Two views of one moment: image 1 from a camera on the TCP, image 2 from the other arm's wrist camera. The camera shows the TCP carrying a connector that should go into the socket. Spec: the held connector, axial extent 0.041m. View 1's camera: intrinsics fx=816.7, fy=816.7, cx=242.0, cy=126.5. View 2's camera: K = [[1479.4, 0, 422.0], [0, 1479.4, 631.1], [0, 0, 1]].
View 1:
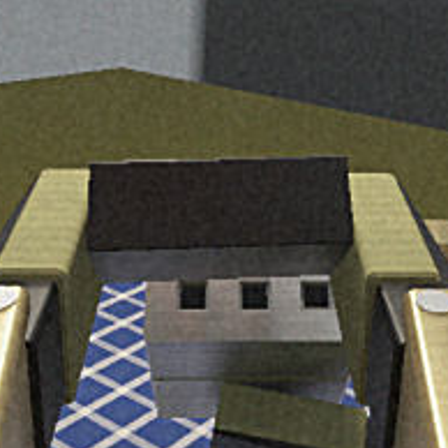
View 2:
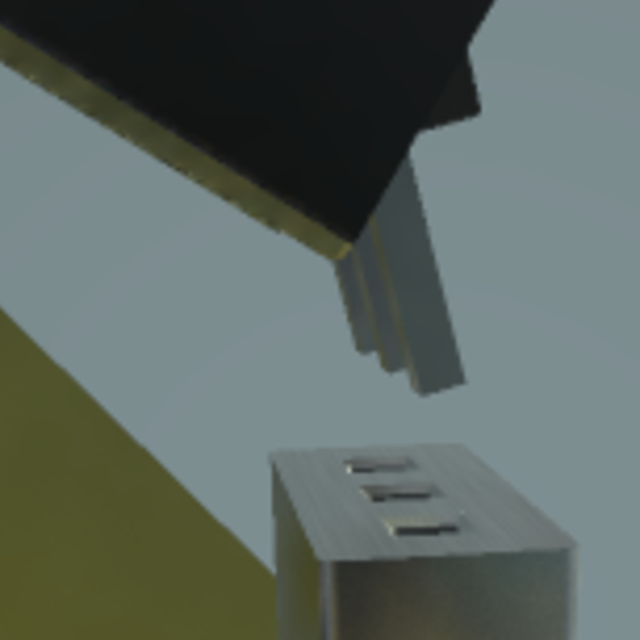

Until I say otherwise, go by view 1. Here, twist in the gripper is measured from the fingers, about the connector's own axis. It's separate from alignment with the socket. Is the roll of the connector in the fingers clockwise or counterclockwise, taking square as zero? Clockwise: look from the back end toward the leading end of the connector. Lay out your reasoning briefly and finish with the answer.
Across its leading end, its midline runs from (137, 268) to (286, 263)
Square in the fingers, that would run from (137, 264) to (286, 266)
So it's rolled about 3° counterclockwise
So: counterclockwise
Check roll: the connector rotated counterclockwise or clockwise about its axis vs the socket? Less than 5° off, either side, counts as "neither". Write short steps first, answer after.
Across its leading end, its midline runs from (137, 268) to (286, 263)
Matched to the socket, that would run from (137, 264) to (286, 266)
So it's rolled about 3° counterclockwise
So: neither
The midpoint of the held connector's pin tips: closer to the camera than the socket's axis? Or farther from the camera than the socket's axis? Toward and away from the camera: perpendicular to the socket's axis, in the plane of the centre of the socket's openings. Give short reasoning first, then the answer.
View 1: leading end at (212, 265), socket at (255, 295)
View 2: leading end at (405, 365), socket at (402, 491)
Let g be the gap along the axis, d the offset away from view 1's camera, and s the offset to the right in view 1
s ≈ -8.3 mm
In view 1 it looks 4.6 mm out along the axis: 0.42 g + 0.91 d + 0.06 s = 4.6
In view 2 it looks 10.7 mm out along the axis: 0.98 g + 0.02 d - 0.21 s = 10.7
Solving: g = 9.1 mm, d = 1.4 mm
So: farther
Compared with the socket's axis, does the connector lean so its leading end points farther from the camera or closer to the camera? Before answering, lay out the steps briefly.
Leading end at (212, 265)
30 mm back along its center line: (218, 222)
If it were straight, that would be at (212, 177)
The difference has a component of 40.7 px closer to the camera
At about 5.56 px/mm, that's 40.7 / 5.56 = 7.3 mm
Its back end leans asin(7.3 / 30) = 14° that way, so its leading end points farther from the camera
So: farther
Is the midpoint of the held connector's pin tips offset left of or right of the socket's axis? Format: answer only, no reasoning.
left
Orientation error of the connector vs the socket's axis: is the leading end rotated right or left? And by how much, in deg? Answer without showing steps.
3° left
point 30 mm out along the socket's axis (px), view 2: (396, 100)
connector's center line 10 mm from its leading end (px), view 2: (375, 248)
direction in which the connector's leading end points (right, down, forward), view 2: [0.25, 0.90, 0.36]
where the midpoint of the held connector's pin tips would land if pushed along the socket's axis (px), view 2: (407, 471)
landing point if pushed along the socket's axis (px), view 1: (212, 287)
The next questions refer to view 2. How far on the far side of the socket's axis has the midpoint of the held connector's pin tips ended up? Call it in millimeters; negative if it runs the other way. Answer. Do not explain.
8.4
